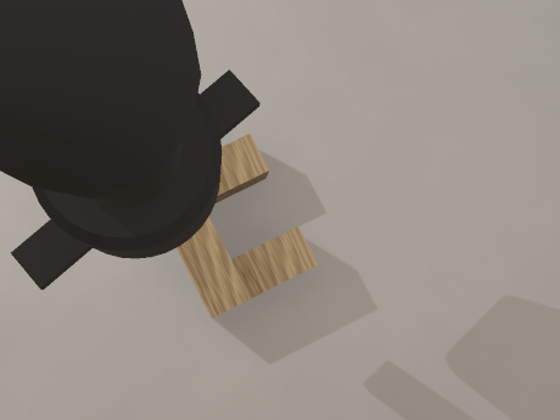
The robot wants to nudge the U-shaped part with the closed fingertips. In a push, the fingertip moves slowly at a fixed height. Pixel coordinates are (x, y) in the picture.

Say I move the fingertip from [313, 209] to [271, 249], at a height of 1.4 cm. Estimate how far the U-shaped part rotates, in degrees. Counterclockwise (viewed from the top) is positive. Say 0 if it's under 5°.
-21
